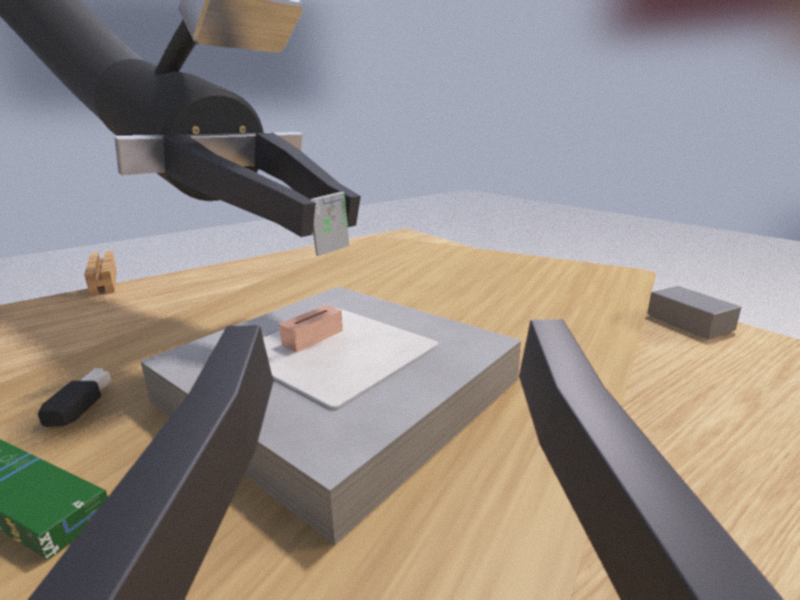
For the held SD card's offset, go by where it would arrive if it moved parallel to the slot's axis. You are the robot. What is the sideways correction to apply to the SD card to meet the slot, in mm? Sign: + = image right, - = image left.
-15.9 mm
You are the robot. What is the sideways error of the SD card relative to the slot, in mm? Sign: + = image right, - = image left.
+15.9 mm
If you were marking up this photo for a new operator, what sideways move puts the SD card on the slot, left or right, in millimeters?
Left, 15.9 mm
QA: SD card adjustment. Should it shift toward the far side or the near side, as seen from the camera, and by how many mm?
Near side, 4.5 mm
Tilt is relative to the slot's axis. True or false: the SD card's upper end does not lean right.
true
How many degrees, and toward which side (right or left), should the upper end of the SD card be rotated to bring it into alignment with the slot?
2° to the right
